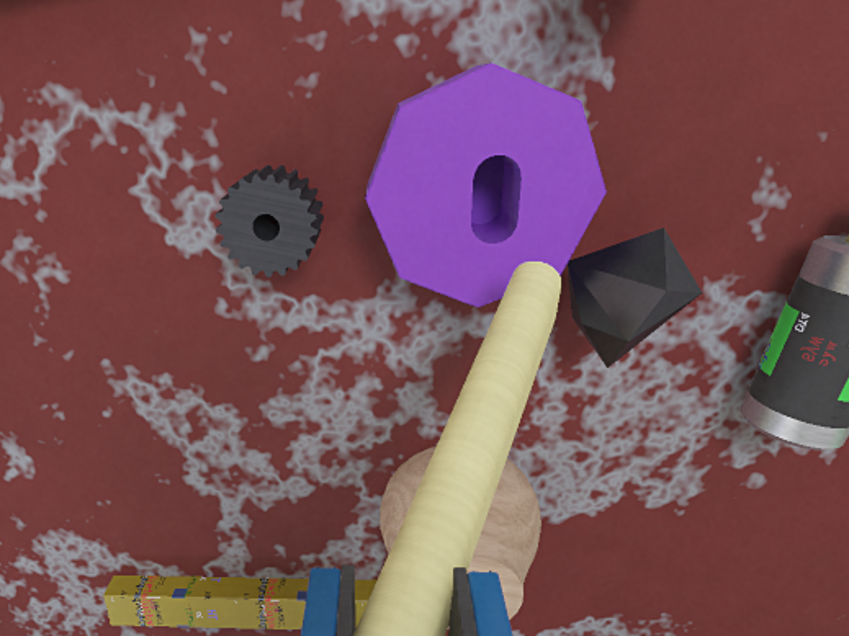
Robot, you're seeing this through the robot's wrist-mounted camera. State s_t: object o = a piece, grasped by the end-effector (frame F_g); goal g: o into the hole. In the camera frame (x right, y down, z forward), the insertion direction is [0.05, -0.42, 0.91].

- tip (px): (534, 297)
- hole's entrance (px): (495, 200)

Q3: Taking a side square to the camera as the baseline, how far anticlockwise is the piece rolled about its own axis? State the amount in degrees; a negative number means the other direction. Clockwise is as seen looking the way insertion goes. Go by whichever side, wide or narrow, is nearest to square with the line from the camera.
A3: 10

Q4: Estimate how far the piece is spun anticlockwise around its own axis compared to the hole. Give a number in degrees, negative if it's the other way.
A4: -1

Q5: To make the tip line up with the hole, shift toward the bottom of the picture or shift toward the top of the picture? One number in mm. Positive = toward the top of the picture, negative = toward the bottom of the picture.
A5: 22.8
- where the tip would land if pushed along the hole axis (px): (520, 278)
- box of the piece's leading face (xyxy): [509, 261, 561, 330]

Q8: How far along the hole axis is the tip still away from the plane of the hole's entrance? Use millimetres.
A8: Unclear when looking along the axis: probably 11 to 30 mm. A look from the side would settle it.
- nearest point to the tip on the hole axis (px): (507, 213)

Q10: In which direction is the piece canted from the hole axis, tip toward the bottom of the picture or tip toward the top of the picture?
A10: up

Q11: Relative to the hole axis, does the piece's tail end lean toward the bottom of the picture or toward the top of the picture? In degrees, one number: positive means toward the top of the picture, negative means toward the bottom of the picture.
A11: -22

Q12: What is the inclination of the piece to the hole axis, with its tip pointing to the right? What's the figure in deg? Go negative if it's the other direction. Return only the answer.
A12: 22

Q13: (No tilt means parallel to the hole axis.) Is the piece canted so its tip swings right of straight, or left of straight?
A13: Right
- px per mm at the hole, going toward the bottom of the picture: 3.6
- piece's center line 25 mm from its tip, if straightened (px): (558, 331)
